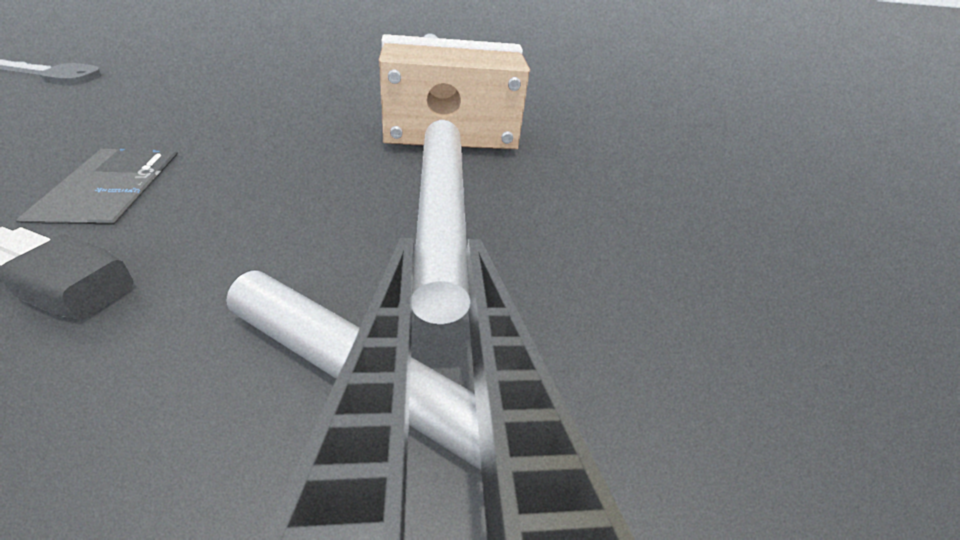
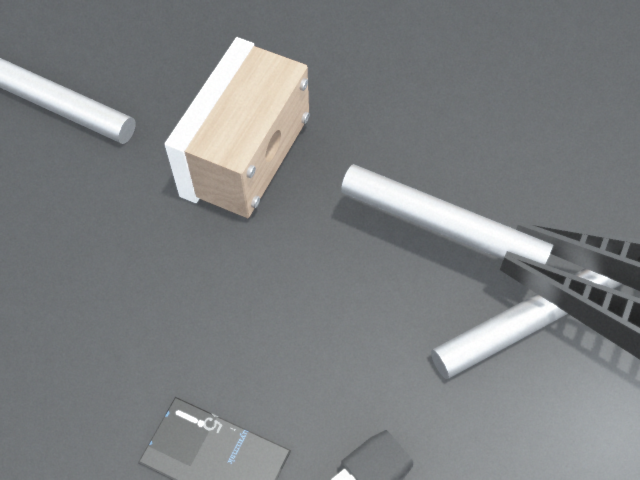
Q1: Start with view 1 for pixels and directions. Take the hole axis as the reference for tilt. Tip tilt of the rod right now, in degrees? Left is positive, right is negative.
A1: -2°

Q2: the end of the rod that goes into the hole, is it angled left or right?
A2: right

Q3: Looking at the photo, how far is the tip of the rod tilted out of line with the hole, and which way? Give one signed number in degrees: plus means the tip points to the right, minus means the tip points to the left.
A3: 2°

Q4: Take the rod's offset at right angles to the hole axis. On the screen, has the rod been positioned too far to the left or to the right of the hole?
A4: It has been positioned too far to the left.

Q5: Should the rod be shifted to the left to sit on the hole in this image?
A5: No

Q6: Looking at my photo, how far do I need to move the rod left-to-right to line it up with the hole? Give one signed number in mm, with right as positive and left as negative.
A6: +1.3 mm
